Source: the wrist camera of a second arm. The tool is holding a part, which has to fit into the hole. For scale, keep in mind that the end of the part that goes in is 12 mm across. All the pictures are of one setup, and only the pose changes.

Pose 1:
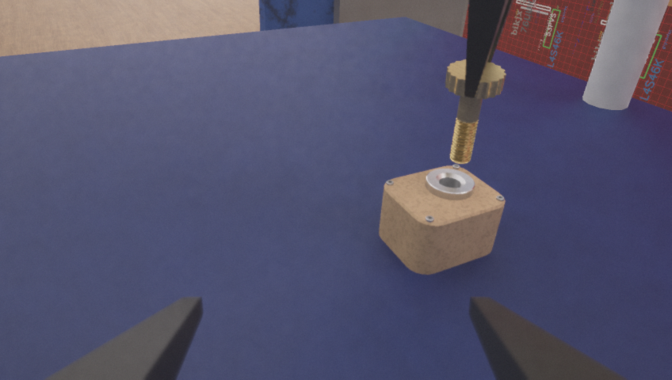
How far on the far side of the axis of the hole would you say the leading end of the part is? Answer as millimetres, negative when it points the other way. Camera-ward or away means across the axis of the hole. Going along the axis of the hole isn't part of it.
5.6
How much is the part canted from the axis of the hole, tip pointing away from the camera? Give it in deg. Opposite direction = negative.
6
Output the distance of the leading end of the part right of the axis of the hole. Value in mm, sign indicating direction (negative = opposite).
2.7
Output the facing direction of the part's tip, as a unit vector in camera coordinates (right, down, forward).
[0.01, 0.79, 0.61]

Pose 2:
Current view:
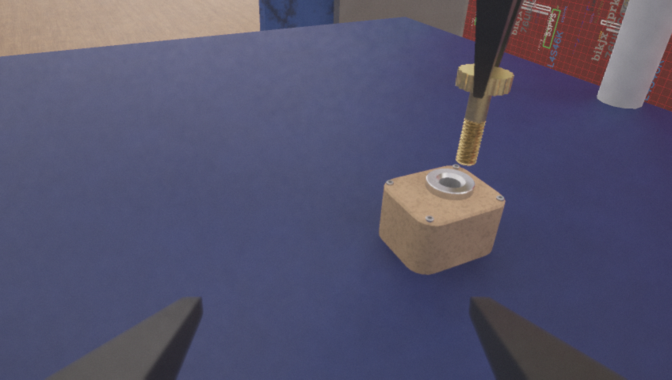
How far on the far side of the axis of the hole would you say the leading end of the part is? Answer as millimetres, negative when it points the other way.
11.0
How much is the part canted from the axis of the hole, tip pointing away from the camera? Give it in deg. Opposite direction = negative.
-3
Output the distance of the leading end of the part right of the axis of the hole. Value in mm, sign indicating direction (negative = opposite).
6.2
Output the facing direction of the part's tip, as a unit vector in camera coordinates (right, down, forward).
[-0.06, 0.87, 0.50]

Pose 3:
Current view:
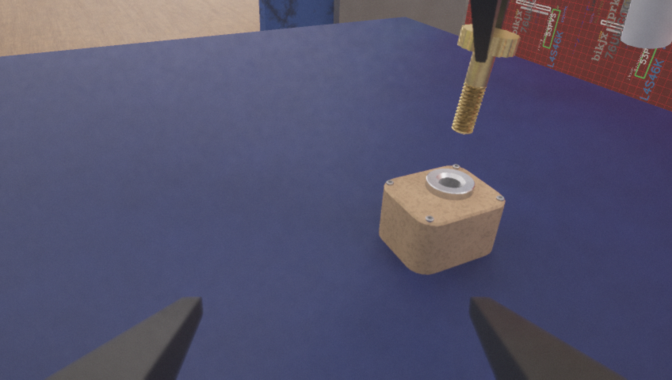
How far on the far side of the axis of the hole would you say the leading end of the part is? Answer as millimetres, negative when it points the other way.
4.9
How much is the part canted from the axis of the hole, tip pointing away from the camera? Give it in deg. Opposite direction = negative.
-3
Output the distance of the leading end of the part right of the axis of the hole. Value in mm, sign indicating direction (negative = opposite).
0.6
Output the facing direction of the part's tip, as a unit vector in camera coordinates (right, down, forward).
[-0.13, 0.85, 0.51]

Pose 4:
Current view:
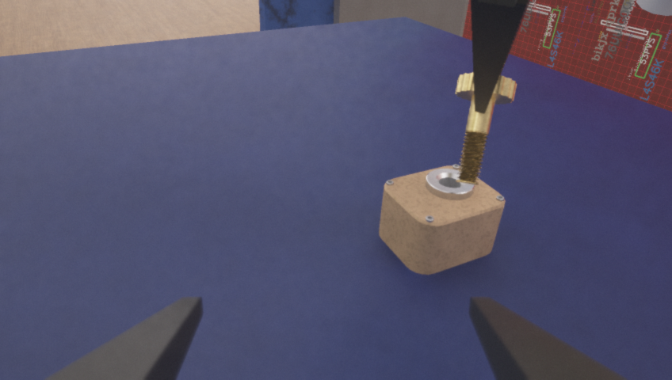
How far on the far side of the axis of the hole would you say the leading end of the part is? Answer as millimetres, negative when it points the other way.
-25.4
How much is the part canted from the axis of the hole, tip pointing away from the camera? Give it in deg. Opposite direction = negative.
-32
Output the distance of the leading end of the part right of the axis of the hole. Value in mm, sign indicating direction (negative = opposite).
8.7
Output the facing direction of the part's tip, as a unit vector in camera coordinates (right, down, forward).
[-0.19, 0.98, 0.03]

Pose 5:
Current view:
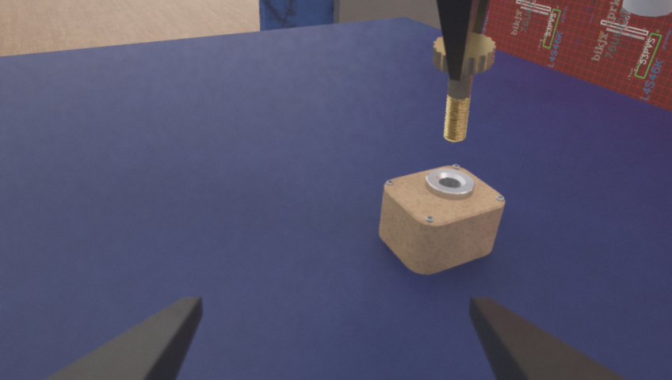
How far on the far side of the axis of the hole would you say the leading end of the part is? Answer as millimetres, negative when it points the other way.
1.2
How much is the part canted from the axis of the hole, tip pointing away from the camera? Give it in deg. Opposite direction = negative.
11
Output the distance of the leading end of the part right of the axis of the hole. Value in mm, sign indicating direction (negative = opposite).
-2.5
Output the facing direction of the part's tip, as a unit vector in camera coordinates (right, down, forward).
[0.08, 0.74, 0.66]

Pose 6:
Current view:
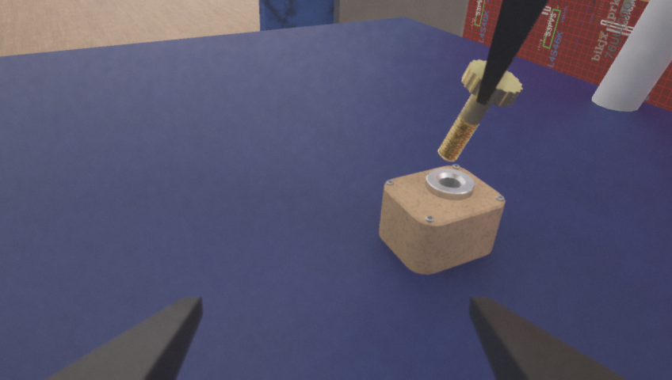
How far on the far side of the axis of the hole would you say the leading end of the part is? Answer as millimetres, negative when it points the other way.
4.2
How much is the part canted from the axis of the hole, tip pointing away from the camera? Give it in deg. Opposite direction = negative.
5
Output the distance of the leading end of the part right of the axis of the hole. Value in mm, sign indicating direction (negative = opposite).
-4.7
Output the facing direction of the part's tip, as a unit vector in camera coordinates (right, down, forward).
[-0.31, 0.69, 0.65]

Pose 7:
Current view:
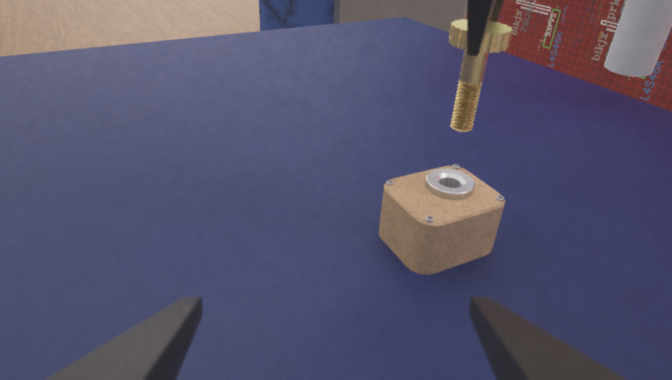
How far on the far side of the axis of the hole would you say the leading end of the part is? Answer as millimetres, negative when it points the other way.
0.0
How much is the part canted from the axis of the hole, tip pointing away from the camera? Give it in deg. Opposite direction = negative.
0
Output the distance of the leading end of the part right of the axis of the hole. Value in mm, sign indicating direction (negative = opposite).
0.0
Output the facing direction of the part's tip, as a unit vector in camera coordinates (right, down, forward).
[-0.04, 0.84, 0.54]

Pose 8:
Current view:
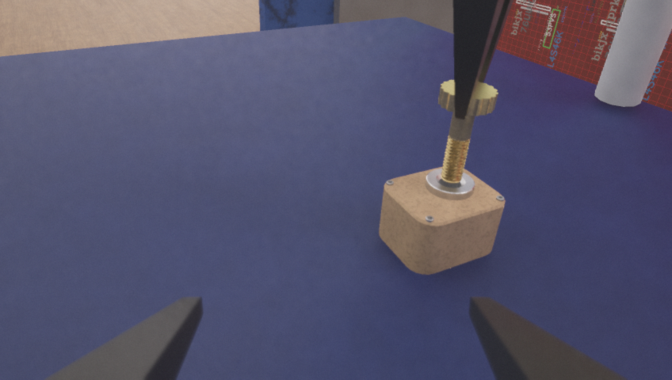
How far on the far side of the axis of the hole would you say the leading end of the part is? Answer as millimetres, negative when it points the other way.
-2.4
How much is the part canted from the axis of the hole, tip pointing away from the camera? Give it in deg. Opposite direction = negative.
0
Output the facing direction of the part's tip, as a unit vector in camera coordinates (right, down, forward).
[-0.04, 0.84, 0.54]
